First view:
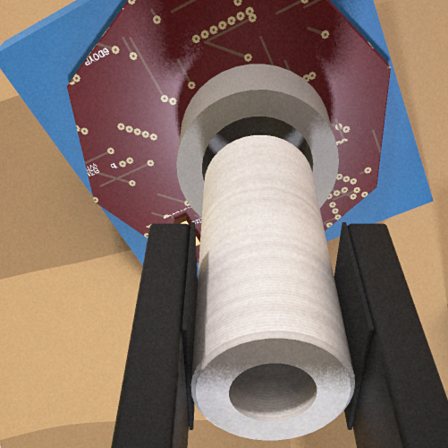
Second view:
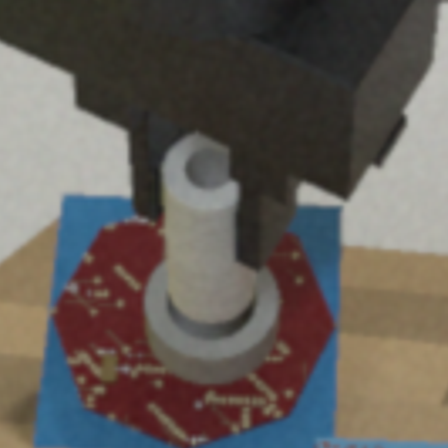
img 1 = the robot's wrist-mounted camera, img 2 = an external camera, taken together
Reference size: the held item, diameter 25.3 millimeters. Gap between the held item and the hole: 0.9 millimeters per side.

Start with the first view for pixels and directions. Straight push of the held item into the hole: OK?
Yes. It's lined up and straight, so push it straight in.
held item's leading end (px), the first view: (258, 186)
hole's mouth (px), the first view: (257, 169)
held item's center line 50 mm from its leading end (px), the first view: (268, 336)
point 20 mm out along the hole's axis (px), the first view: (260, 214)
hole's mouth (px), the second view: (211, 299)
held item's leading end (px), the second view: (211, 284)
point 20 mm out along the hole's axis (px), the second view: (211, 265)
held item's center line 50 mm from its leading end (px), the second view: (209, 193)
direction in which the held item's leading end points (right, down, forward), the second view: [-0.04, 0.57, 0.82]
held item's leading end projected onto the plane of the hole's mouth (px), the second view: (212, 299)
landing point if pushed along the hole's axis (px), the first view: (257, 168)

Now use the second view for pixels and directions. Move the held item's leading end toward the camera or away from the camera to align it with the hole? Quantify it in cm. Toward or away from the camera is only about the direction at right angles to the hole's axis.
toward, 0.03 cm
